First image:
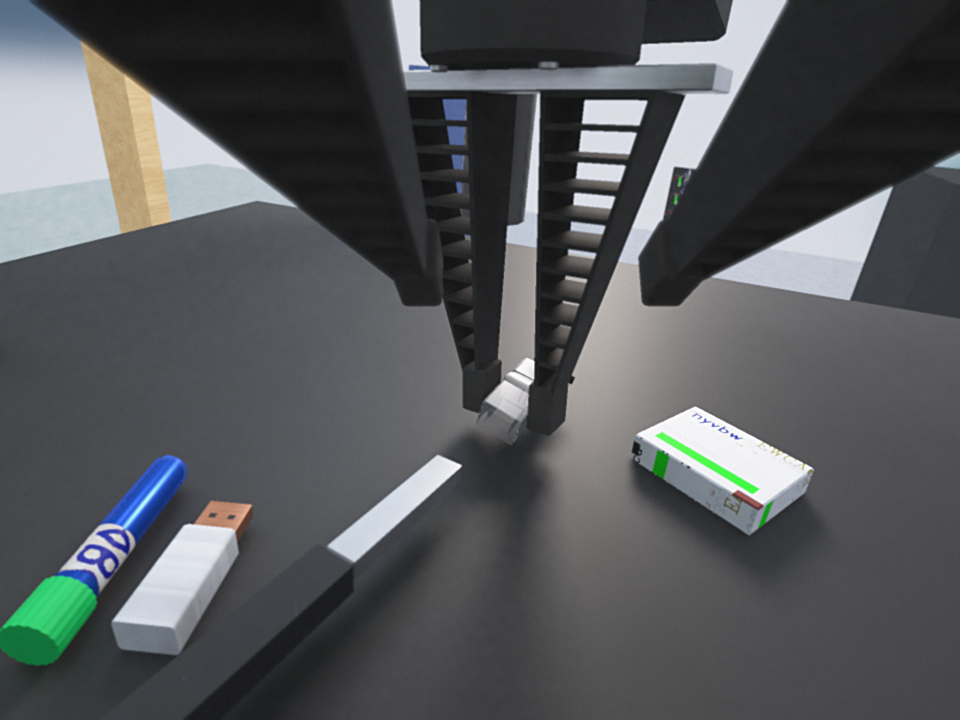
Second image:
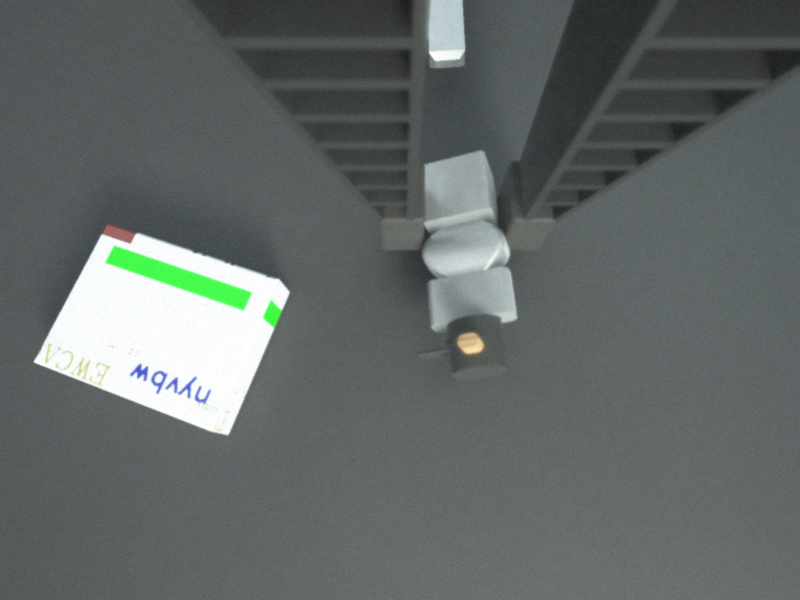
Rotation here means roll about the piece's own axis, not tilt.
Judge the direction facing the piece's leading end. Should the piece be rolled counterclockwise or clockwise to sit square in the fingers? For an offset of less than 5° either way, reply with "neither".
Counterclockwise
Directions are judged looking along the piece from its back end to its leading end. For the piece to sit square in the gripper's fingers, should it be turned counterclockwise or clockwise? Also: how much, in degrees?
19.2° clockwise
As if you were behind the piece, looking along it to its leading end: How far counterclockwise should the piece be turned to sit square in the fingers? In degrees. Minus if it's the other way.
-19.2
